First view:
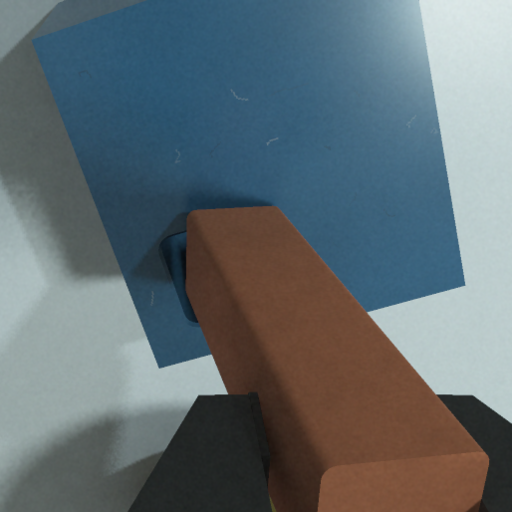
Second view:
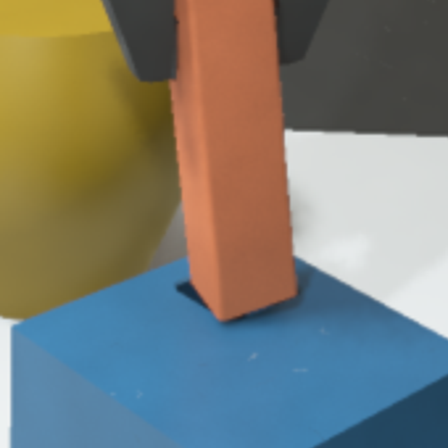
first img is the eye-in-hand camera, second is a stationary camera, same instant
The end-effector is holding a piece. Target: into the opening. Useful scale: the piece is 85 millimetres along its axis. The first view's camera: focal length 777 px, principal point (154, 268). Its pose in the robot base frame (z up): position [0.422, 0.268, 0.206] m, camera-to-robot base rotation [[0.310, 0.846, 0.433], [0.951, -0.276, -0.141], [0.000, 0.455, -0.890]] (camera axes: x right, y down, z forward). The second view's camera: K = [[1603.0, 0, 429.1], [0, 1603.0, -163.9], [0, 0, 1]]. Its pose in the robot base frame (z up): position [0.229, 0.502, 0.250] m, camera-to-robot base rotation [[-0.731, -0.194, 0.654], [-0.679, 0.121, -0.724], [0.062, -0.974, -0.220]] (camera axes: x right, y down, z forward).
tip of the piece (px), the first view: (232, 252)
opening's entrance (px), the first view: (223, 271)
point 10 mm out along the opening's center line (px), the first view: (226, 292)
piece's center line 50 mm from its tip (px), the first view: (305, 373)
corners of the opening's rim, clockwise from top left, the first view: (158, 241), (260, 211), (285, 300), (188, 327)
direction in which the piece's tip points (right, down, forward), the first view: [-0.14, -0.41, 0.90]
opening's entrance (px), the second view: (238, 287)
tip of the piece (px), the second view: (243, 286)
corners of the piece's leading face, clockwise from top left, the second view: (188, 279), (265, 253), (299, 294), (220, 322)
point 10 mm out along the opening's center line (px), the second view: (239, 250)
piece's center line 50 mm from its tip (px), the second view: (226, 104)
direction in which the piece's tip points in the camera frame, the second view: [0.04, 0.94, 0.32]
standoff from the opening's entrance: 4.0 mm
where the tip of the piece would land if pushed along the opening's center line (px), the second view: (243, 301)
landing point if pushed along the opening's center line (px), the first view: (231, 244)
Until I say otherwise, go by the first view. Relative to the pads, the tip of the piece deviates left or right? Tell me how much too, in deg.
left, 8 degrees
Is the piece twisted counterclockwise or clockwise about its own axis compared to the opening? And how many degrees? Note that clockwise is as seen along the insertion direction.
clockwise, 18 degrees
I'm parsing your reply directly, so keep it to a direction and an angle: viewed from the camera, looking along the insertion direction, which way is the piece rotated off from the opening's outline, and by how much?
clockwise 18°
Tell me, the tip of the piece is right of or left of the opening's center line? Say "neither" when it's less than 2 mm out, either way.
right
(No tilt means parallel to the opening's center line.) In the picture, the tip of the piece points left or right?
left
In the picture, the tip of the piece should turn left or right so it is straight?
right
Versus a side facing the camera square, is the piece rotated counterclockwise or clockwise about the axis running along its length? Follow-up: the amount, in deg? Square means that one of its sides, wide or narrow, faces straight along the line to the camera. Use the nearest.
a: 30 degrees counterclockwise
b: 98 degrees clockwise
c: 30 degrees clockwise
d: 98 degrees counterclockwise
c
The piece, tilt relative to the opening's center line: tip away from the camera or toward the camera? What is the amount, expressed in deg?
away, 1 degree
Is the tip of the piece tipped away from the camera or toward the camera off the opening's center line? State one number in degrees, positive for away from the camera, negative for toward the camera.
1
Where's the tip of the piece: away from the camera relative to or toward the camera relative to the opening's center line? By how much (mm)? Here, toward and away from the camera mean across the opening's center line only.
toward, 6.4 mm
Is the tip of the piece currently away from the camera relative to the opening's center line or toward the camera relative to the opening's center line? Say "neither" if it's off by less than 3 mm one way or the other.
toward
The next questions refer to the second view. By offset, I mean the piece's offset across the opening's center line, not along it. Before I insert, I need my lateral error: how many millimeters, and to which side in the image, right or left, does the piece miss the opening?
1.4 mm, right
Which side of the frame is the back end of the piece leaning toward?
Left
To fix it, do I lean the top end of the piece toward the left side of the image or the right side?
Right side
